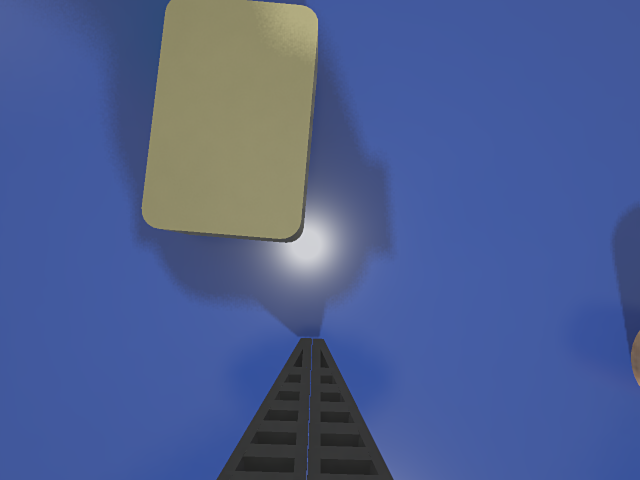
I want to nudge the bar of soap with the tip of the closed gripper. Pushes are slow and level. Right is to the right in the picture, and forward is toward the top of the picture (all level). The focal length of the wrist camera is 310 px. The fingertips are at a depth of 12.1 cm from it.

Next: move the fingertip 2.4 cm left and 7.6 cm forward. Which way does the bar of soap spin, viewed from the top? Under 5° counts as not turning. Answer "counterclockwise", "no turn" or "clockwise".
no turn

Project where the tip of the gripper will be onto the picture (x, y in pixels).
[252, 158]

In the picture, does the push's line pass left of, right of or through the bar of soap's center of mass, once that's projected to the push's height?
Through it
